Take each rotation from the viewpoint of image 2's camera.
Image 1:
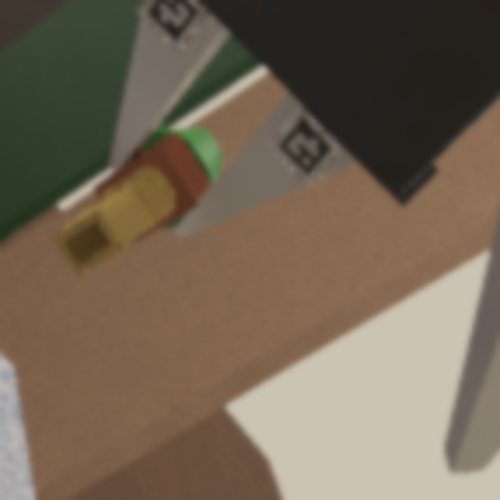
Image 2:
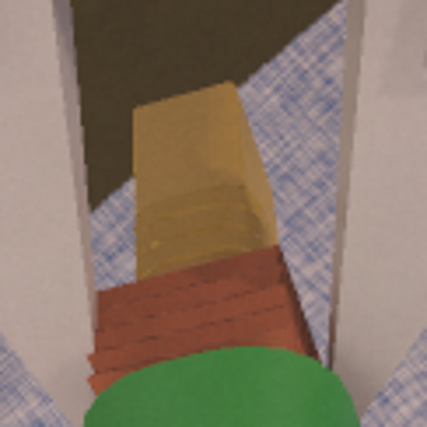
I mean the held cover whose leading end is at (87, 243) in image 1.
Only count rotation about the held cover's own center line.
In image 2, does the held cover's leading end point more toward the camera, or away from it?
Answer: away
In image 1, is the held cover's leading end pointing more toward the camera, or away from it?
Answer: toward
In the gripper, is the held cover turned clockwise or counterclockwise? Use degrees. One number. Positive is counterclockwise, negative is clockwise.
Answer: 16
